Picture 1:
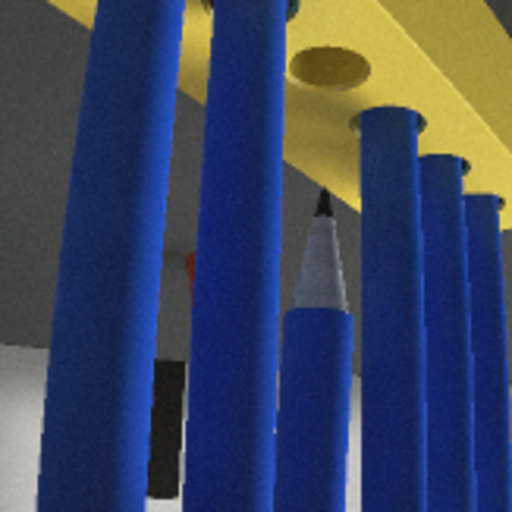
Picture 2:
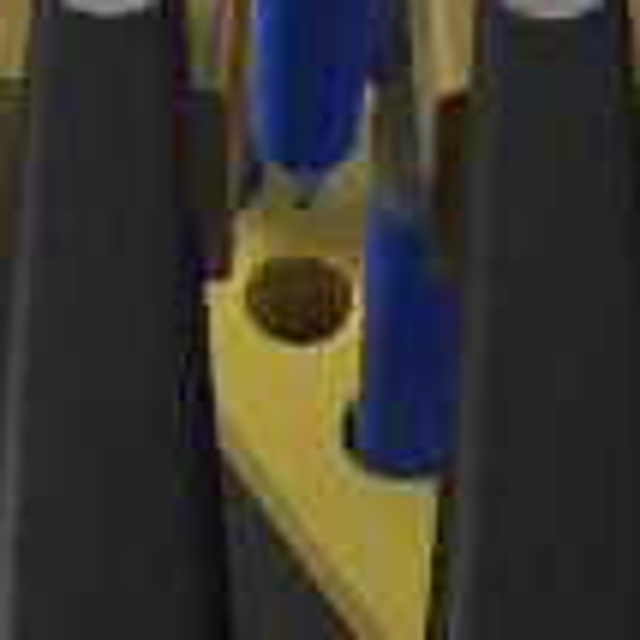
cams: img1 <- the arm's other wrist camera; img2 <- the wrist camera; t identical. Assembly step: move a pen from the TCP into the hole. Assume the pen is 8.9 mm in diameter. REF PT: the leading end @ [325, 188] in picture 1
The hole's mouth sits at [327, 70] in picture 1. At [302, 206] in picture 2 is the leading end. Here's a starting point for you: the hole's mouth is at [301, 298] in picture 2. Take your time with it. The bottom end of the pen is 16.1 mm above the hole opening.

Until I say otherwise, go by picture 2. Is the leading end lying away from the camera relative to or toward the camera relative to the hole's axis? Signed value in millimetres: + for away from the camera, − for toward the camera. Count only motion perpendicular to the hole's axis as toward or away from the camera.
4
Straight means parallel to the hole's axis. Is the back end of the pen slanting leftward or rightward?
It slants rightward.
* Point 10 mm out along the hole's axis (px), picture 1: [327, 134]
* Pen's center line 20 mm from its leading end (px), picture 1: [317, 333]
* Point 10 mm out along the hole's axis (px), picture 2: [300, 265]
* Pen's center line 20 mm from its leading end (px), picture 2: [308, 120]
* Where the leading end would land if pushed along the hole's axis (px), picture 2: [304, 263]
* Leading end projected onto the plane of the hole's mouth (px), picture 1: [325, 86]
